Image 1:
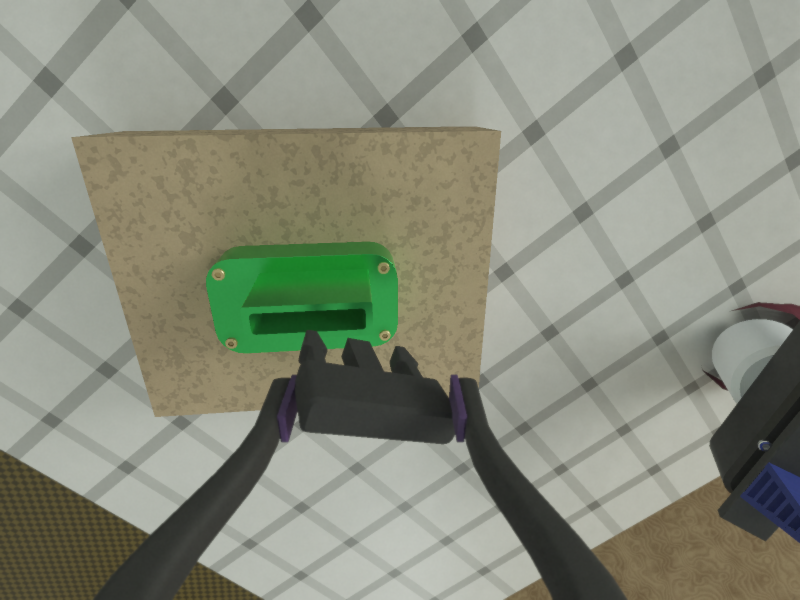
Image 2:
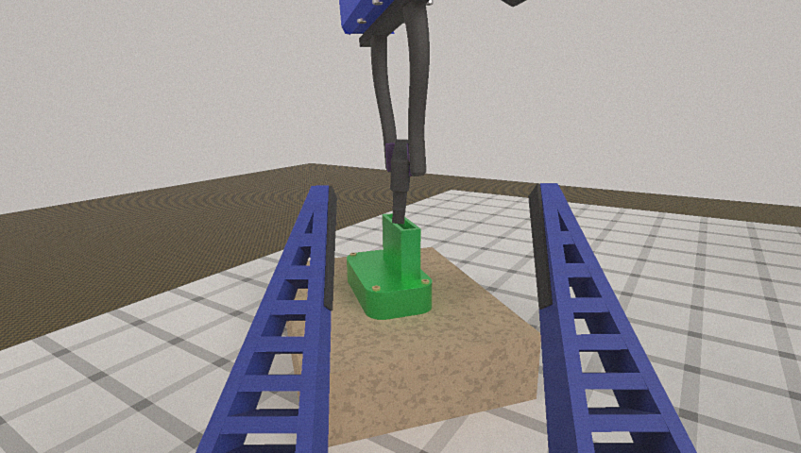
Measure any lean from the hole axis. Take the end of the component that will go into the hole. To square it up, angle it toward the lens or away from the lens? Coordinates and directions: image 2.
Toward the lens

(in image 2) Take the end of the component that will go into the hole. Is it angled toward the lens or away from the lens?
Away from the lens

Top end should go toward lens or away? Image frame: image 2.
away

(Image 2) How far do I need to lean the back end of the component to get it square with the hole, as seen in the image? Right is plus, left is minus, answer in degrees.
-3°

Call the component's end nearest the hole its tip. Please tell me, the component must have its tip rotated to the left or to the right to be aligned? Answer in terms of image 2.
To the right.

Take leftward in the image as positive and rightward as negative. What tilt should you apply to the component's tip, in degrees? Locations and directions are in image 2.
-3°

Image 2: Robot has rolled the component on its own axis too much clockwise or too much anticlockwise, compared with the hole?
clockwise

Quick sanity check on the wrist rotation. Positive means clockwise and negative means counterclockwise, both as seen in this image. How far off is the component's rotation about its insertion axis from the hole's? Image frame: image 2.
20°

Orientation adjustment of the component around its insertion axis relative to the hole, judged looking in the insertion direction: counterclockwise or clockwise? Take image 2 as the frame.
counterclockwise

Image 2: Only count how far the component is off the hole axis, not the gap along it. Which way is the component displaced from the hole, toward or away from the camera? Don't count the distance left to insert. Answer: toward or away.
toward

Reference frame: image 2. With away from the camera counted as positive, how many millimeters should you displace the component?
15.2 mm

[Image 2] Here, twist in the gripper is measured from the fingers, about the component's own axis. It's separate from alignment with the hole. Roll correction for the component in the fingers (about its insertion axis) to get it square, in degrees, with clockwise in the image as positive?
-20°

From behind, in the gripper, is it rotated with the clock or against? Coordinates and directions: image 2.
with

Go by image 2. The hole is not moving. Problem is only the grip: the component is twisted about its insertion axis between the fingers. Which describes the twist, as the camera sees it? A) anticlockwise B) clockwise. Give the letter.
B
